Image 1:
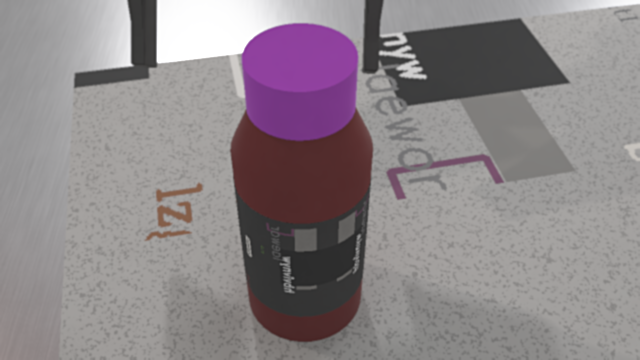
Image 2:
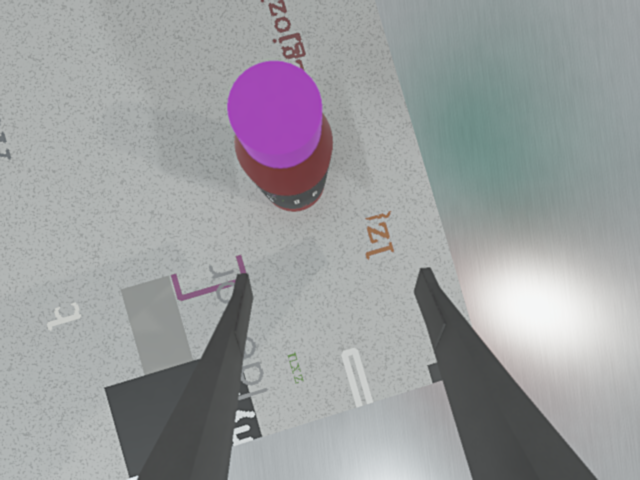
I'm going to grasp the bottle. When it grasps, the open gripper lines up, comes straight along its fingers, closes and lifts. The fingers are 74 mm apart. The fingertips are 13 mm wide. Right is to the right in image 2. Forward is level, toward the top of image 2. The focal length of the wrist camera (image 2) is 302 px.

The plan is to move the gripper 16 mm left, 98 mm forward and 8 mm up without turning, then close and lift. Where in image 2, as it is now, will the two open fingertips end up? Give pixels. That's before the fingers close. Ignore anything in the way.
[210, 56] and [383, 54]

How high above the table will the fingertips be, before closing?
59 mm

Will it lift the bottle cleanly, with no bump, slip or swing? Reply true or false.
true
